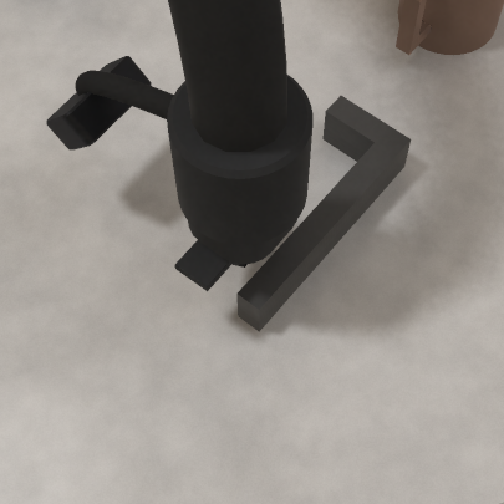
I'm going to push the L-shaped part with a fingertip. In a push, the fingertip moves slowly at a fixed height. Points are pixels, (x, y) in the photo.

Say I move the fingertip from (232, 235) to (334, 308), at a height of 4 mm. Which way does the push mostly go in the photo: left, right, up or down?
right

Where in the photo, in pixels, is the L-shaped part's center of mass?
(332, 206)

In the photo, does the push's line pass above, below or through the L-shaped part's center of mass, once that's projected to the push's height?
Below it

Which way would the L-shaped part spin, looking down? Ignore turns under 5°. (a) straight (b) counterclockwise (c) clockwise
b
